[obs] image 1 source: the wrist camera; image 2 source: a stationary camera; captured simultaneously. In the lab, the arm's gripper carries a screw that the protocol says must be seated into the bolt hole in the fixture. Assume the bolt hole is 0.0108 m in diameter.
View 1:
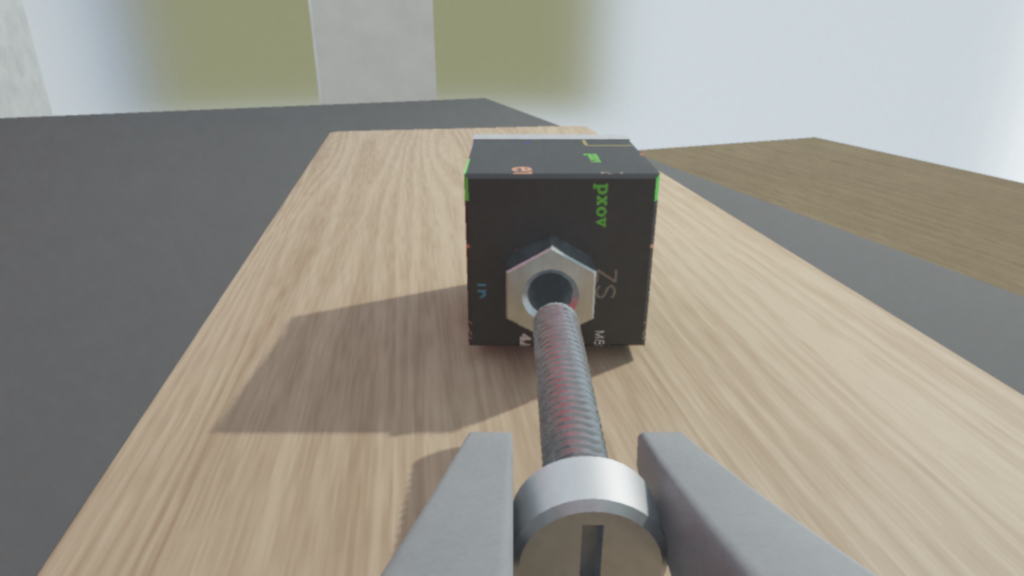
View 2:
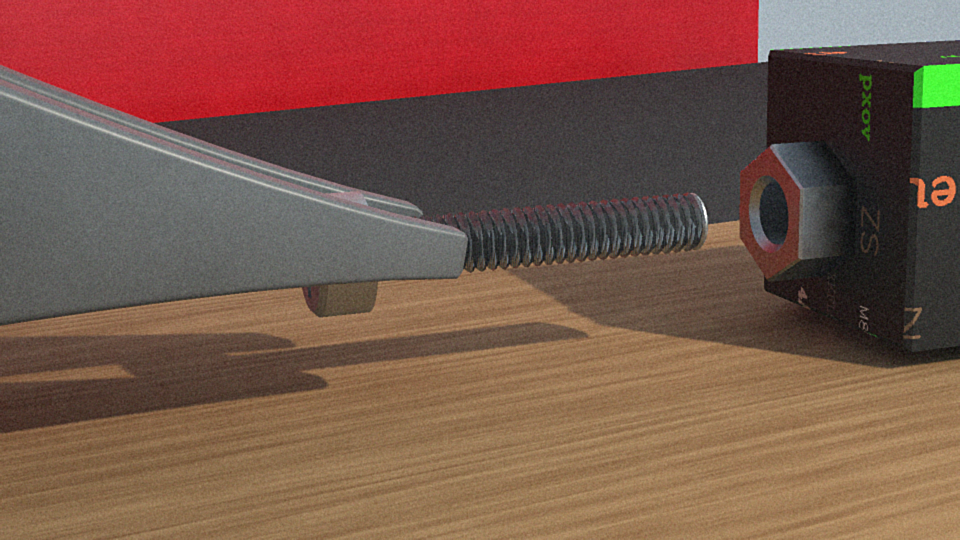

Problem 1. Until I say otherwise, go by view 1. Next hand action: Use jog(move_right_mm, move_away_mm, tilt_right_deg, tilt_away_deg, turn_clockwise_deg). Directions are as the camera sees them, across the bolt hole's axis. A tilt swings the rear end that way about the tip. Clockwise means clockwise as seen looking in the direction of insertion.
jog(-0.3, -0.1, 0, 0, 0)
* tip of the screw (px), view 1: (555, 322)
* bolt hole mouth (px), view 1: (550, 296)
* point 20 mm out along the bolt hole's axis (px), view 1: (555, 335)
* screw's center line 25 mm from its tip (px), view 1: (564, 384)
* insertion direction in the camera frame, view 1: [0.00, -0.39, 0.92]
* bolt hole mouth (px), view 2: (768, 214)
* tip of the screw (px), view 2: (695, 221)
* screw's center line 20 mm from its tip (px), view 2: (585, 231)
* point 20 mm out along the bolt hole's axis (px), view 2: (662, 223)
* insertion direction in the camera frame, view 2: [0.95, -0.09, 0.31]
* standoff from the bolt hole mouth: 14.1 mm
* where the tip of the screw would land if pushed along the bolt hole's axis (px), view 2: (769, 214)
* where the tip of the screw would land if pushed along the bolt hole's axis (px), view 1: (551, 296)

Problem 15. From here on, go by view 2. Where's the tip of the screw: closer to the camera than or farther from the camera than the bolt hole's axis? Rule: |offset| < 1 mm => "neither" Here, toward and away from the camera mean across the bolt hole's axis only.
neither
